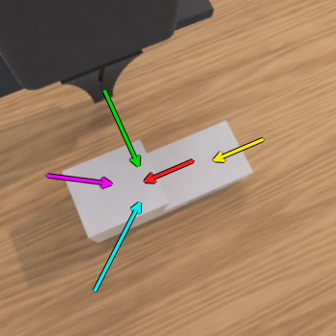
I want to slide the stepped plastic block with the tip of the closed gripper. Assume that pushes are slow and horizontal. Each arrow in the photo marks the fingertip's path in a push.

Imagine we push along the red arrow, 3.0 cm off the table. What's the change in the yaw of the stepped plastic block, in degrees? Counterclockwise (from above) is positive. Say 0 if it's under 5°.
0
